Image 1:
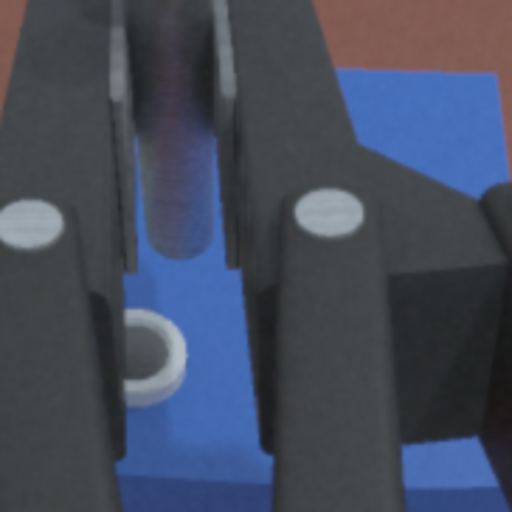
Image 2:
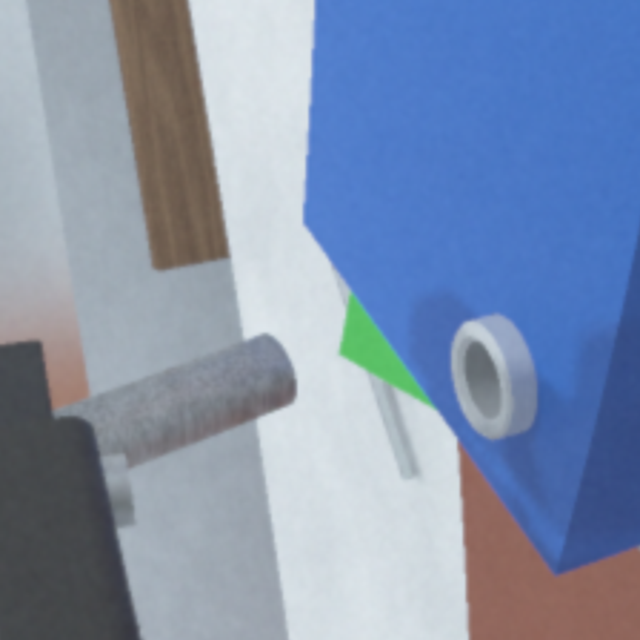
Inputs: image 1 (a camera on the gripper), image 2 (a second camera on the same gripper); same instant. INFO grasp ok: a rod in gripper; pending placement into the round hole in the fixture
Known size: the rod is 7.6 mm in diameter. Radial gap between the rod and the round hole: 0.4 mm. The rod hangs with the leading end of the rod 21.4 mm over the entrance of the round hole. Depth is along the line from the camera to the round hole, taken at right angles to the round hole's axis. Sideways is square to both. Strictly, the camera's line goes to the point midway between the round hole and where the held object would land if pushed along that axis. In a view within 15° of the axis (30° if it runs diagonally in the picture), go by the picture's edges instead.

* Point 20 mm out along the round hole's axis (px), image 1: (129, 258)

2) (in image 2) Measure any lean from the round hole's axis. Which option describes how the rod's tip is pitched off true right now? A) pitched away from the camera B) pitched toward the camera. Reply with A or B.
A

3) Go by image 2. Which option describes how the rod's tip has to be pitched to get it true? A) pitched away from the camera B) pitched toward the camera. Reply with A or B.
B
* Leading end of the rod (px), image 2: (276, 369)
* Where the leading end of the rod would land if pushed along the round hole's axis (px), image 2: (468, 322)

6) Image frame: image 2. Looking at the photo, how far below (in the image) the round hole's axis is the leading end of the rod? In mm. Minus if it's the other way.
-6.2

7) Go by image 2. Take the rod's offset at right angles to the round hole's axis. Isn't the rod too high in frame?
Yes

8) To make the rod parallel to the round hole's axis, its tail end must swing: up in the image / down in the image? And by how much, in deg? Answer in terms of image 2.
Up, 8°

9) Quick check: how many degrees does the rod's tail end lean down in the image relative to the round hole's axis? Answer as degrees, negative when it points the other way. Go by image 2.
8
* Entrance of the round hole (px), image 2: (478, 381)
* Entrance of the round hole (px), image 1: (133, 349)
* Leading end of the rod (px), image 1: (179, 230)
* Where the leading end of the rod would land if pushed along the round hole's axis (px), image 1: (179, 329)
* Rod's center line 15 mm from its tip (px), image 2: (140, 421)
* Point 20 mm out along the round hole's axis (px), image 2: (299, 428)
